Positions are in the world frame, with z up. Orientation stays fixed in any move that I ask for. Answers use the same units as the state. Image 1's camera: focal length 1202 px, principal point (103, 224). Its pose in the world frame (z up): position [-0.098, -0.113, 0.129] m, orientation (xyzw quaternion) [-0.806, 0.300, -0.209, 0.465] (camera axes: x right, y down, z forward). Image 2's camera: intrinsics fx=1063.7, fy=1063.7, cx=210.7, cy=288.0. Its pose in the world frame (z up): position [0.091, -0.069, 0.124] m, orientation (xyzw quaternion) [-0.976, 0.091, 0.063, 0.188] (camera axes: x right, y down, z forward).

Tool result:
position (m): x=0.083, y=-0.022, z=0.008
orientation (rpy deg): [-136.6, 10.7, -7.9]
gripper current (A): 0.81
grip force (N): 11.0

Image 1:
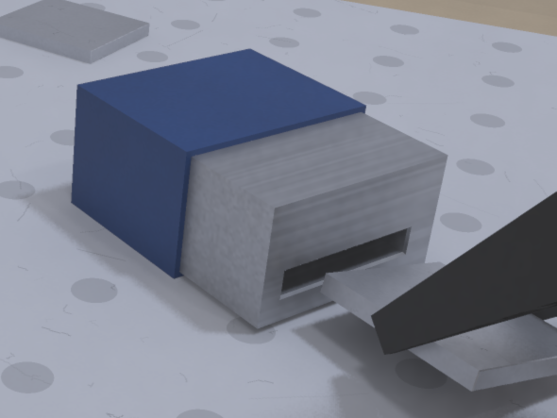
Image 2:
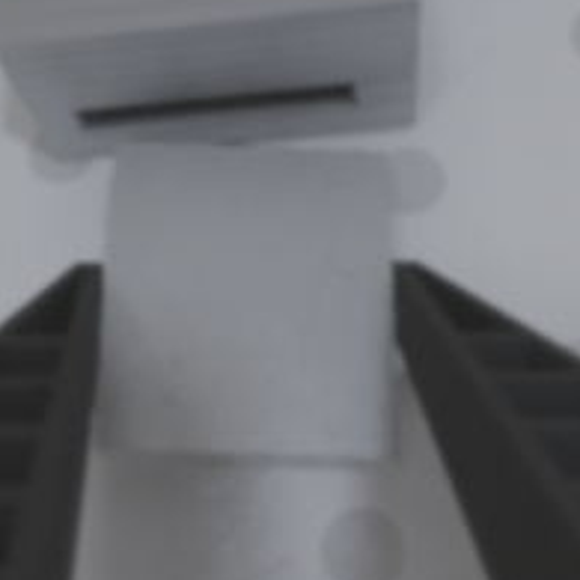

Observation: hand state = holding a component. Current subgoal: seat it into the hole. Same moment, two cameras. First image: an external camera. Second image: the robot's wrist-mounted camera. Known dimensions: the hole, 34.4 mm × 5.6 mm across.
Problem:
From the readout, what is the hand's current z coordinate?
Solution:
0.008 m

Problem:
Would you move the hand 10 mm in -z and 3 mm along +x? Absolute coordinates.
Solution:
x=0.086, y=-0.022, z=-0.002
